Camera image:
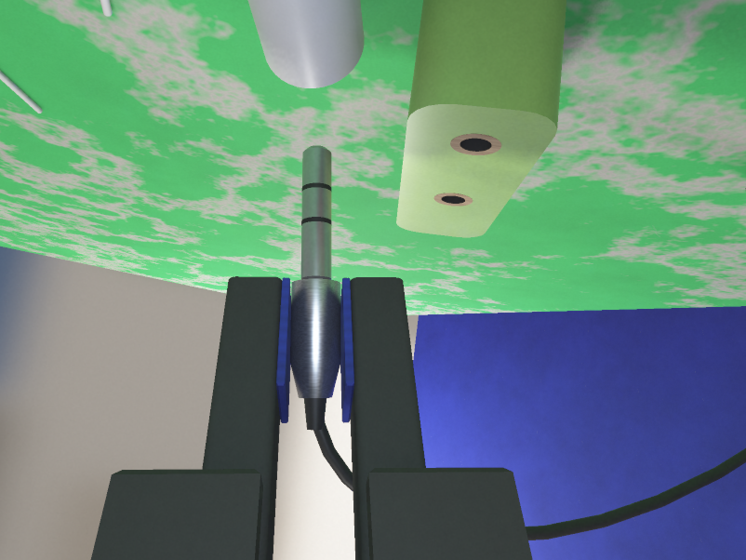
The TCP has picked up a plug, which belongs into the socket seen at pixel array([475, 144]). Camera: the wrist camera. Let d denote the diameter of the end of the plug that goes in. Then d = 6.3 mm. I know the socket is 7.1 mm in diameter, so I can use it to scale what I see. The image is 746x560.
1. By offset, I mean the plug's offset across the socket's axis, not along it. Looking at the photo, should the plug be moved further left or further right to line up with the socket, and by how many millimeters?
Further right, 34.9 mm

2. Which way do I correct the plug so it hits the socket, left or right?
right

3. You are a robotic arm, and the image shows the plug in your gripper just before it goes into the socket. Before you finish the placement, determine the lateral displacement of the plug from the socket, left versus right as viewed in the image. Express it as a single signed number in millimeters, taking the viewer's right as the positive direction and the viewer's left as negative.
-34.9 mm

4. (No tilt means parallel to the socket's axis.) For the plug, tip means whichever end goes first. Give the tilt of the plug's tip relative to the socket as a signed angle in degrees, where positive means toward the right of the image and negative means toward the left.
-9°

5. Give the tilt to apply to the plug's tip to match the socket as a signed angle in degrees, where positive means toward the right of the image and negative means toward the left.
+9°

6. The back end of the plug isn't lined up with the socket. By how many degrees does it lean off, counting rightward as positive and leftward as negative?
+9°

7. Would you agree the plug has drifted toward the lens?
Yes
